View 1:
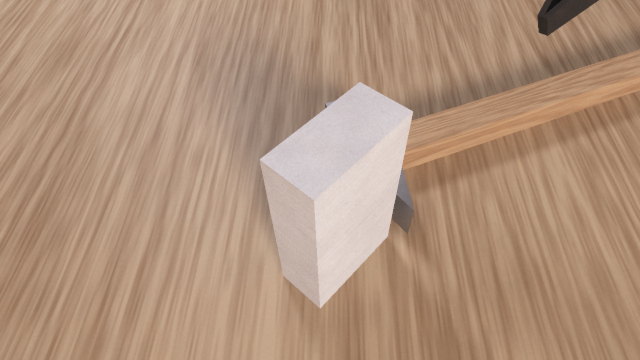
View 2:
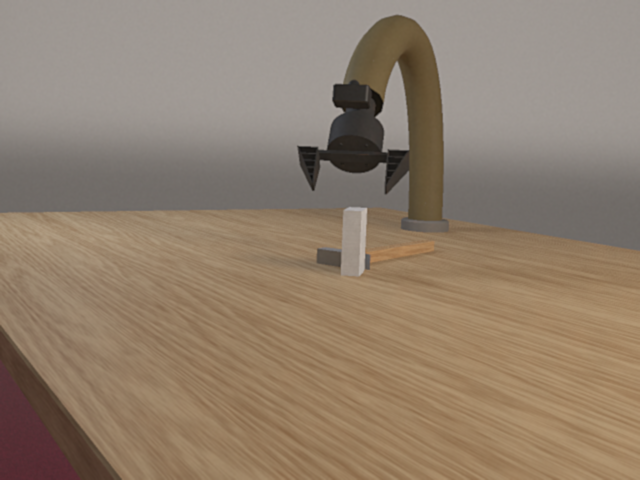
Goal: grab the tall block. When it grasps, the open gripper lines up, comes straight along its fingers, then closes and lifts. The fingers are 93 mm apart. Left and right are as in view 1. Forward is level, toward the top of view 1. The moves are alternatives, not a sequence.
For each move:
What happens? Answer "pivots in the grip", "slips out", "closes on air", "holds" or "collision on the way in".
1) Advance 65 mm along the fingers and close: holds
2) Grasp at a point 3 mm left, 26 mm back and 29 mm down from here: closes on air
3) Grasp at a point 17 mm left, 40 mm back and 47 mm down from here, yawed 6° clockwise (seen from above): holds
